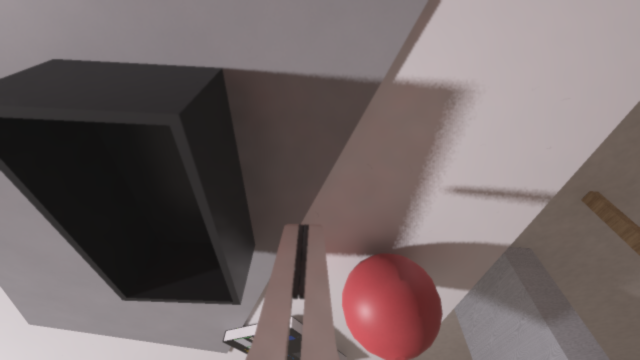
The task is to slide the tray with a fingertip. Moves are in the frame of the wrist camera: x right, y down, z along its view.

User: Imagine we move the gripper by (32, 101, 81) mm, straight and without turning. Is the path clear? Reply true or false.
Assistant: false
